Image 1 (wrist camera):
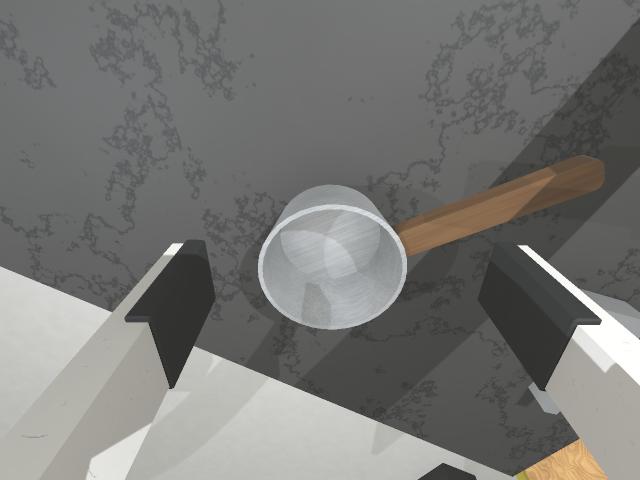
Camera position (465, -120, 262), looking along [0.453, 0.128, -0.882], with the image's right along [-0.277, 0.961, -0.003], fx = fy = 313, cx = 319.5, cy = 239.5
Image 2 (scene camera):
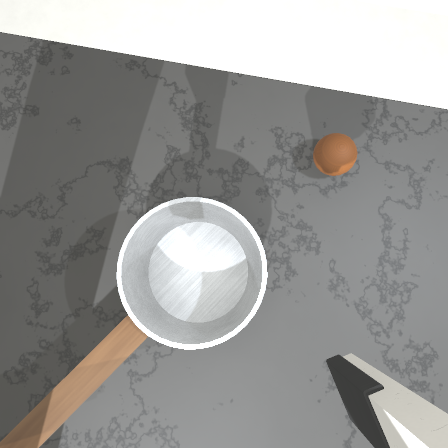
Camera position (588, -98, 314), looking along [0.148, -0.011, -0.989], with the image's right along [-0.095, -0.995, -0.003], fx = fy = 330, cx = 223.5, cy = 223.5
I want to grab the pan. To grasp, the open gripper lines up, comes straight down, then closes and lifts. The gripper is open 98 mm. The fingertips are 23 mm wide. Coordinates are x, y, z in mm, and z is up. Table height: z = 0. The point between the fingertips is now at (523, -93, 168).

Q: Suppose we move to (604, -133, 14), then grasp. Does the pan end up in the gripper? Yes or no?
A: Yes

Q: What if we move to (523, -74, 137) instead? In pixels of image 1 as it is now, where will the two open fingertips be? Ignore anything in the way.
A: (275, 242) and (491, 243)

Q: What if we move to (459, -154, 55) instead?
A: (177, 42) and (353, 42)
